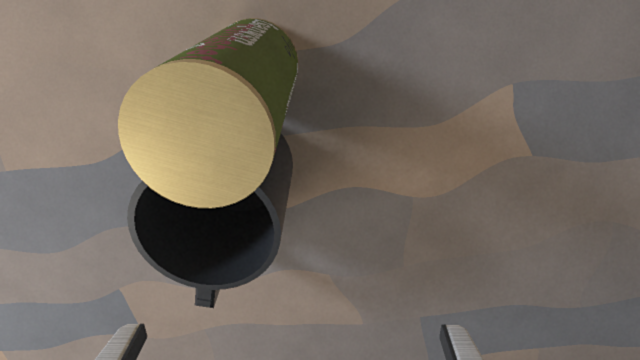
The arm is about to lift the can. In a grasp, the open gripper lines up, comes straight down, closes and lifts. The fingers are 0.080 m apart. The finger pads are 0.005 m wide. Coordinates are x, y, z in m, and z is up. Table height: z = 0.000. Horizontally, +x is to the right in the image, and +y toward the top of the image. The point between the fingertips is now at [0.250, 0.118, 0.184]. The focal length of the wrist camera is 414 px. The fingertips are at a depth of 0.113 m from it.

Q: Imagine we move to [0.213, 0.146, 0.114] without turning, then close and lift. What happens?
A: It's held firmly, and lifts cleanly.

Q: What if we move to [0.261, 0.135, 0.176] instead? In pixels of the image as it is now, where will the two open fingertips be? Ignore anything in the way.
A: [189, 264] and [484, 264]

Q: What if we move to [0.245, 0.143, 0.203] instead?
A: [61, 316] and [453, 317]

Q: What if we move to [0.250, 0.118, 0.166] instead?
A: [168, 285] and [426, 285]

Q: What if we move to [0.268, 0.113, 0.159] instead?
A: [231, 284] and [473, 284]

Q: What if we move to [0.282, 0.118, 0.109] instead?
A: [286, 198] and [471, 197]

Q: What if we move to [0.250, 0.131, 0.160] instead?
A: [167, 242] and [426, 242]
